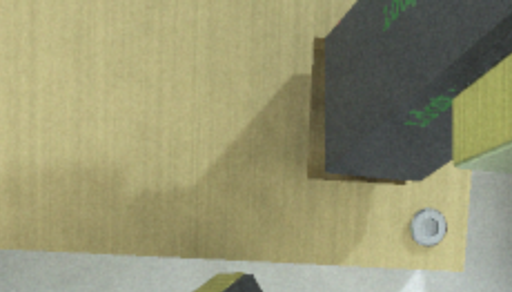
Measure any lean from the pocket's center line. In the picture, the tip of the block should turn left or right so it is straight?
right
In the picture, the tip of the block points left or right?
left
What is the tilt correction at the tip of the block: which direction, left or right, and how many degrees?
Right, 7°
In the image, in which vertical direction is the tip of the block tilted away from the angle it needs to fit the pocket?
Down
